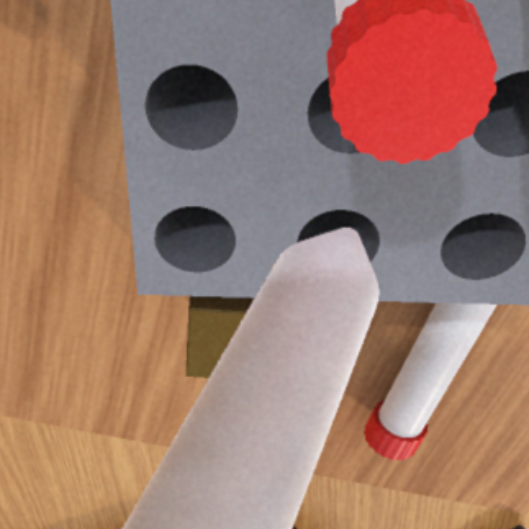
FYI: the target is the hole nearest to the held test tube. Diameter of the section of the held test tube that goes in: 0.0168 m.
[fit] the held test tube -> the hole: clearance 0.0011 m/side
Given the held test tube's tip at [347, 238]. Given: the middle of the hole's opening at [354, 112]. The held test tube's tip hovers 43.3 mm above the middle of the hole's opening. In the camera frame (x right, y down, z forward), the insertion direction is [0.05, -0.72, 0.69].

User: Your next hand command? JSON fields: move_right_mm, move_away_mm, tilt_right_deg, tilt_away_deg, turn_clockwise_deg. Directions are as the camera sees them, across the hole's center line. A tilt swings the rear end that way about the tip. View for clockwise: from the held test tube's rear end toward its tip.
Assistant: {"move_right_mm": 3.9, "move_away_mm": 1.6, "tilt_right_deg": 16, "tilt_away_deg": 9, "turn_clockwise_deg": 0}
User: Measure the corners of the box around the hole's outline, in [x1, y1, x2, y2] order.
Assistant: [307, 67, 402, 153]
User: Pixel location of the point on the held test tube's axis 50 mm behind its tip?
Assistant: [252, 438]
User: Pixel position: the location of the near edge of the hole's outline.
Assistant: [349, 68]
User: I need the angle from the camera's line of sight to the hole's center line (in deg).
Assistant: 29°
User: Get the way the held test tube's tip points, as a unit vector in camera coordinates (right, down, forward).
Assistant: [0.35, -0.61, 0.71]
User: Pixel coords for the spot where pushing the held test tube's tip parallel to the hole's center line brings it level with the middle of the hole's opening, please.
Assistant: [334, 108]
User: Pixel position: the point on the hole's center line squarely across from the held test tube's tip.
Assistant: [372, 243]
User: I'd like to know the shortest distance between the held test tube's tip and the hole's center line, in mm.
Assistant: 4 mm
